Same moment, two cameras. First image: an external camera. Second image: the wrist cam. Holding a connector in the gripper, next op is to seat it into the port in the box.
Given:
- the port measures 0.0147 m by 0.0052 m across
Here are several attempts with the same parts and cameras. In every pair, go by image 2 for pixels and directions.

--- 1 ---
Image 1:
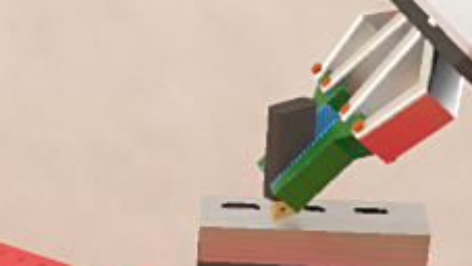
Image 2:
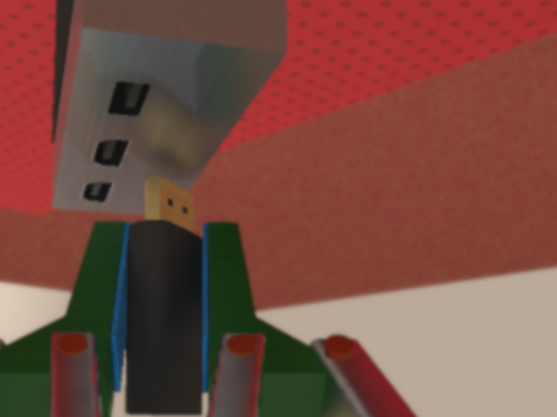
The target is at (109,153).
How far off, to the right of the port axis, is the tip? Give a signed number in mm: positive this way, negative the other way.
10.9
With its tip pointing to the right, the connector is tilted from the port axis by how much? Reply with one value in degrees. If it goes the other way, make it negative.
0
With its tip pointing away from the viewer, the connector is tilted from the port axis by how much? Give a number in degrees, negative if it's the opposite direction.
0
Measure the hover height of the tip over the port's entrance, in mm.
2.8 mm

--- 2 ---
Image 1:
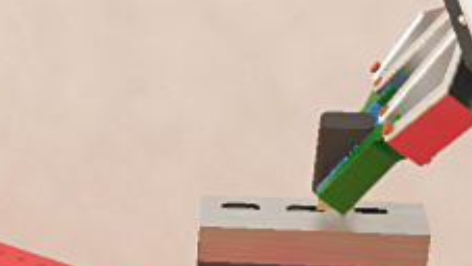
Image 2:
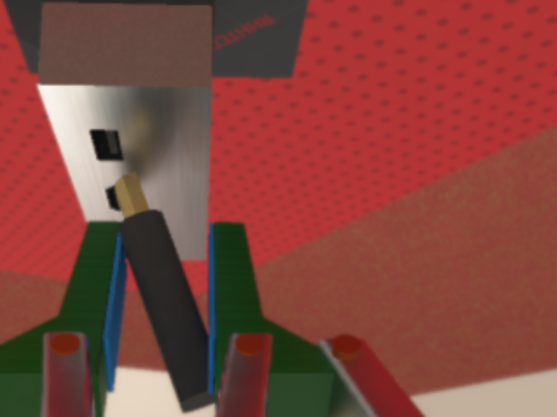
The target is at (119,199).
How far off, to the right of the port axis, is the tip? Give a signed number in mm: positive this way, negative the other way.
1.5
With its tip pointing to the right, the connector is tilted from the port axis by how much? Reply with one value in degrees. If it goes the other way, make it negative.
-20
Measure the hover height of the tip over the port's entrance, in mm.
2.6 mm
